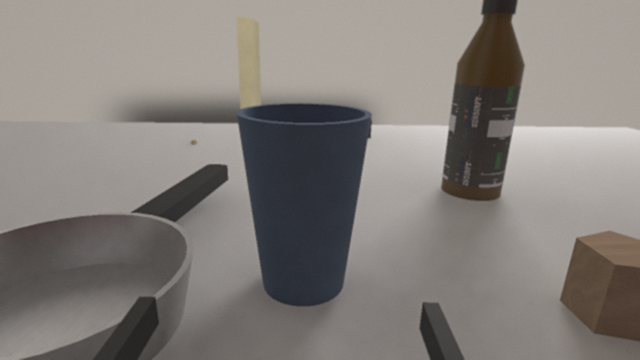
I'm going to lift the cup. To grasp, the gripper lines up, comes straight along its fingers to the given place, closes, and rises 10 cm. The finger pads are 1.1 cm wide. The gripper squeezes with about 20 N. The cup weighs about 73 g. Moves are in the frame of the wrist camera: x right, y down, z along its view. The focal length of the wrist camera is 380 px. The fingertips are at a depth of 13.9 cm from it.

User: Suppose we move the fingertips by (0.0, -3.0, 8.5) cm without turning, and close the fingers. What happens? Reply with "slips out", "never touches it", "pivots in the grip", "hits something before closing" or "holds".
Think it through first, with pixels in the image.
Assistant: Open fingertips: (220, 207) and (382, 211)
Their height above the table: 5.4 cm
Way in: clear.
The fingers overlap it by 2.4 cm from their tips.
Width at the pads: 6.0 cm
Once gripped, the pads press on it about 20° from head-on.
Weight: about 73 g
Center of mass: (304, 205)
The pads can hold that.
Answer: holds

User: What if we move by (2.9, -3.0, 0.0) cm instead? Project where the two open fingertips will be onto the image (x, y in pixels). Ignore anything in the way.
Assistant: (238, 225) and (499, 230)

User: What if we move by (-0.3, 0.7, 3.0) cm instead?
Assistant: (181, 299) and (395, 304)

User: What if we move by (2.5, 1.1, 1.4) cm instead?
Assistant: (237, 323) and (473, 328)

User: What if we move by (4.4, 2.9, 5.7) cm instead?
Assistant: (292, 326) and (477, 330)
